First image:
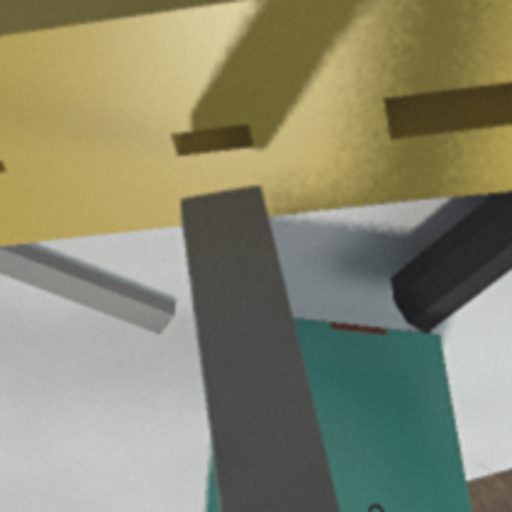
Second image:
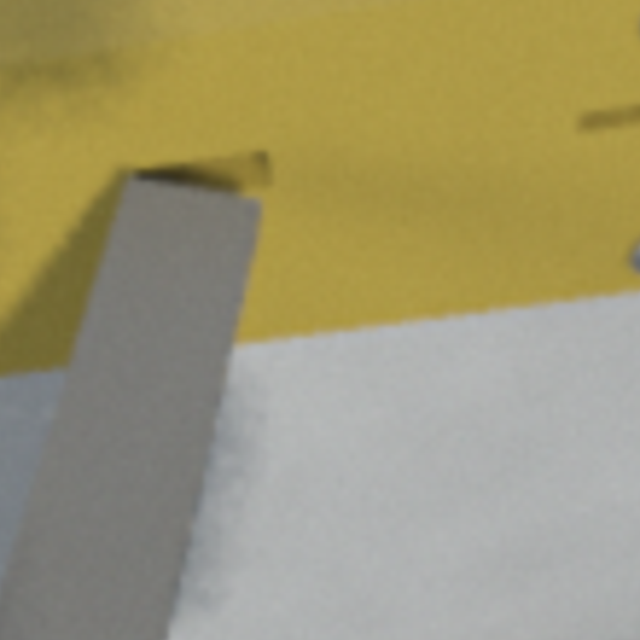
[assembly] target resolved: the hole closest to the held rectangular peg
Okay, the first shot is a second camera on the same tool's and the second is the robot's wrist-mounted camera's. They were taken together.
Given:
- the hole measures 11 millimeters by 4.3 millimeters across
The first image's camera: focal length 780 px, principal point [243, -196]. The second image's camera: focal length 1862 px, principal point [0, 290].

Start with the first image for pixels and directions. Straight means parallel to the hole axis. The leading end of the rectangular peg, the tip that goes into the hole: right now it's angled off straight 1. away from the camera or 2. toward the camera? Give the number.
2

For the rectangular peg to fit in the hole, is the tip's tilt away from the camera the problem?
No

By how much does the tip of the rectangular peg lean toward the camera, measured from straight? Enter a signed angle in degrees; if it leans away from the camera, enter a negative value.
4°

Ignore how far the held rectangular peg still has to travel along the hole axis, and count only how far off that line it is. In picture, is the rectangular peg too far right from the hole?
Yes

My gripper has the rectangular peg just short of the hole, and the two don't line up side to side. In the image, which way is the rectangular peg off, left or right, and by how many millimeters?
Right, 1.8 mm

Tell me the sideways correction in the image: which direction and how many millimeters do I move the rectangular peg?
Left, 1.8 mm

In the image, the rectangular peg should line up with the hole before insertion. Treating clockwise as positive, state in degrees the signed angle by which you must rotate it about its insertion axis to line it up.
-12°

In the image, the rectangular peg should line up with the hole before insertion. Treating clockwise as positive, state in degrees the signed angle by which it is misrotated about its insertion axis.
+12°

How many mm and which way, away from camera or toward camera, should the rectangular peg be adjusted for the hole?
3.3 mm toward the camera.

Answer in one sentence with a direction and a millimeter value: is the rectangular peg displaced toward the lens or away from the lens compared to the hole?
It is displaced 3.3 mm away from the lens.

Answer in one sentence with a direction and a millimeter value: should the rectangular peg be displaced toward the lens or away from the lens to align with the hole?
It should be displaced 3.3 mm toward the lens.

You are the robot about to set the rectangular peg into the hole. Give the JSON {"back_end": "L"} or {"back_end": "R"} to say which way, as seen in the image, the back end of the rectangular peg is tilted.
{"back_end": "R"}

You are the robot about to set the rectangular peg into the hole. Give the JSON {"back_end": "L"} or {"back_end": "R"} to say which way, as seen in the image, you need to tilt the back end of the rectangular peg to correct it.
{"back_end": "L"}
